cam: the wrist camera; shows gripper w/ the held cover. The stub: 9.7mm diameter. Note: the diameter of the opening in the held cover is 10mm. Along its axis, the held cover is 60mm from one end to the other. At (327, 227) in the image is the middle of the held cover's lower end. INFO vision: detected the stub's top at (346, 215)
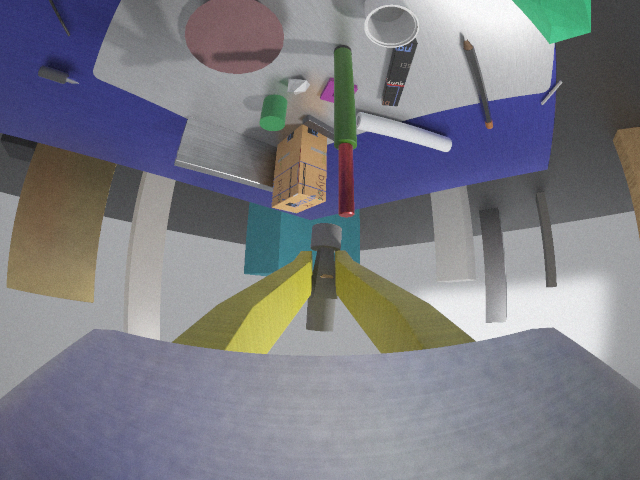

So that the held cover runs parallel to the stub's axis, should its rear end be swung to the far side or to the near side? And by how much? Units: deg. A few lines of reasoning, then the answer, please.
If it were straight, the held cover would be seen about 76° from end-on
It's seen about 72° from end-on
Its rear end leans 76 - 72 = 4° to the near side, so its leading end points to the far side
So: 4° to the far side
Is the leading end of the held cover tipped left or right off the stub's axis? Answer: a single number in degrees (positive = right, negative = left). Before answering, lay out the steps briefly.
Leading end at (327, 227)
50 mm back along its center line: (320, 312)
If it were straight, that would be at (325, 312)
The difference has a component of 4.6 px left
At about 1.77 px/mm, that's 4.6 / 1.77 = 2.6 mm
Its rear end leans asin(2.6 / 50) = 3° that way, so its leading end points right
So: +3
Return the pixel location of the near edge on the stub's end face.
(346, 213)
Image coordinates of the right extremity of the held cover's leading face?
(341, 228)
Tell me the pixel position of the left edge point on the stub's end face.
(339, 215)
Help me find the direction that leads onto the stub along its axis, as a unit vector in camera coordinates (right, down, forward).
[0.02, -0.98, 0.21]
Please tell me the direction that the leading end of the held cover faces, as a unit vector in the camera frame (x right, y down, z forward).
[0.07, -0.96, 0.28]
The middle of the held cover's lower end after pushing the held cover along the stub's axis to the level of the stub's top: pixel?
(327, 215)
